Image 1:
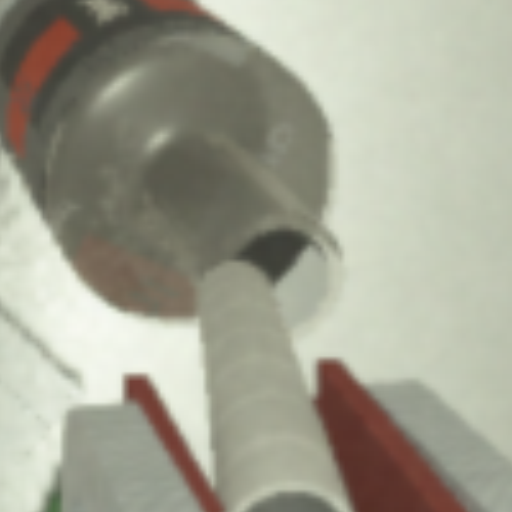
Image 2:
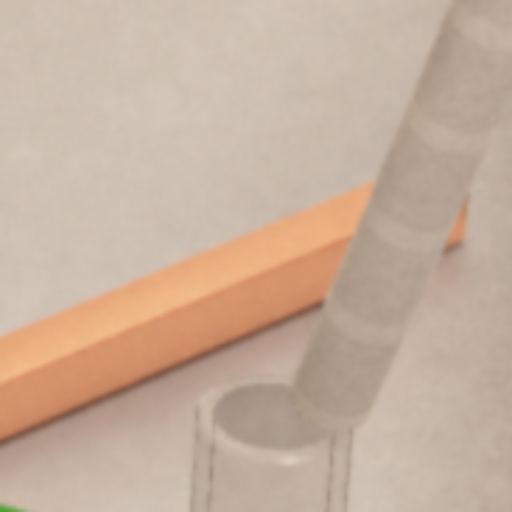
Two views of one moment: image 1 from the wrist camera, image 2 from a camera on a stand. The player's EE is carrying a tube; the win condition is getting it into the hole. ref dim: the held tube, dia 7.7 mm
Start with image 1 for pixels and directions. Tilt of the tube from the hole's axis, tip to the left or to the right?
right
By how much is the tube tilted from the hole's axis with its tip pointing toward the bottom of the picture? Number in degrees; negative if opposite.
10
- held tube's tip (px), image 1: (235, 299)
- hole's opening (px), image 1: (279, 281)
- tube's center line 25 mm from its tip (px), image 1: (246, 349)
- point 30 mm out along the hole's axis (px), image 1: (378, 396)
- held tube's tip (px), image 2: (329, 399)
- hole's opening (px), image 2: (274, 416)
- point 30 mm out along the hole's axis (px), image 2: (294, 132)
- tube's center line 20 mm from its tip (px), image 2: (396, 244)
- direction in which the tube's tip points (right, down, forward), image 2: [-0.17, 0.70, 0.69]
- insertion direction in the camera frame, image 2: [0.03, 0.85, 0.53]
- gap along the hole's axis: 1.3 mm
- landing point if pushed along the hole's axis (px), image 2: (329, 411)
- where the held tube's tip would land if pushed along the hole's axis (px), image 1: (231, 295)
